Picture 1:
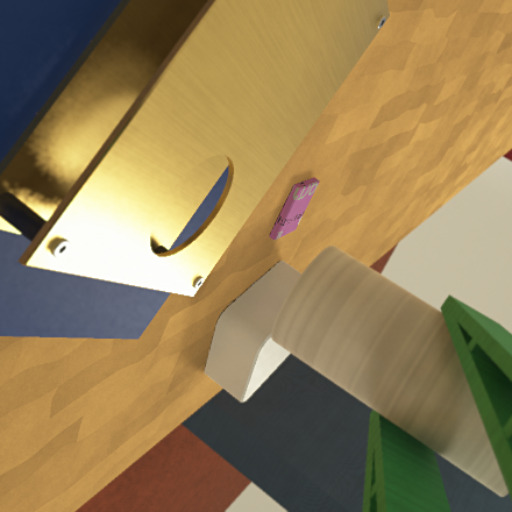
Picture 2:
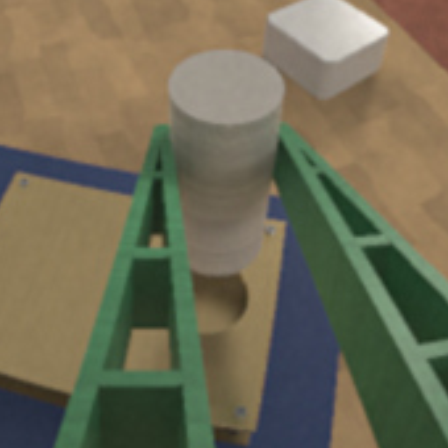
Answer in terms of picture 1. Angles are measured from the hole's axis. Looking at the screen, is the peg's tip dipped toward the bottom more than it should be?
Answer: Yes
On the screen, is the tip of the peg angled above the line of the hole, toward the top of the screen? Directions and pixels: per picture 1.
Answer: No
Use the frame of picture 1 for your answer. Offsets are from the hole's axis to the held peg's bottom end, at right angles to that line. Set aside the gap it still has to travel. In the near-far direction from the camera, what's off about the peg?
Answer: It's too near the camera.
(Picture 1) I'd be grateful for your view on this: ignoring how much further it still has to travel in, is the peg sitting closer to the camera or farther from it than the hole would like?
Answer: closer
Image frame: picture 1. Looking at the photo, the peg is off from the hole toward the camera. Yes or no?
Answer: Yes
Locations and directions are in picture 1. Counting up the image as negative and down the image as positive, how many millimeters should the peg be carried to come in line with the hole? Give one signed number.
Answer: -1.5 mm
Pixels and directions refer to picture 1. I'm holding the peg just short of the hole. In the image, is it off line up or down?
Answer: down
